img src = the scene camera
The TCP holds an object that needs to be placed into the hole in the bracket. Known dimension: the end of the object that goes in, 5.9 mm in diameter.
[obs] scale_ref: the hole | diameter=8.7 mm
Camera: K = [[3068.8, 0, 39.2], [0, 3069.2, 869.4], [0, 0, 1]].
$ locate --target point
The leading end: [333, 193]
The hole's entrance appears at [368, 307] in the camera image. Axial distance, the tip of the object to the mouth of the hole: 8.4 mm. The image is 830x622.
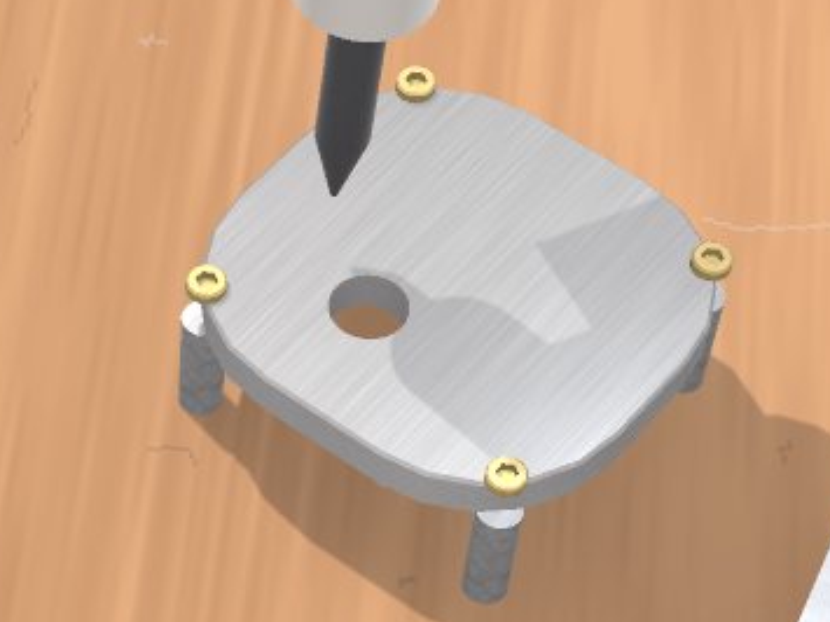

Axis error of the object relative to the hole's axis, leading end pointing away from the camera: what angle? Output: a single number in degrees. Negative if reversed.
-1

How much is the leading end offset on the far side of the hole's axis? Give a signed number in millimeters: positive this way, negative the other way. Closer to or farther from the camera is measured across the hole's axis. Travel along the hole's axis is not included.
+7.7
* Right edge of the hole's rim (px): [409, 310]
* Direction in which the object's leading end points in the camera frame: [-0.02, 0.50, 0.87]
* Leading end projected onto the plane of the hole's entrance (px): [328, 246]
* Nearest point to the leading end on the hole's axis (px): [375, 254]
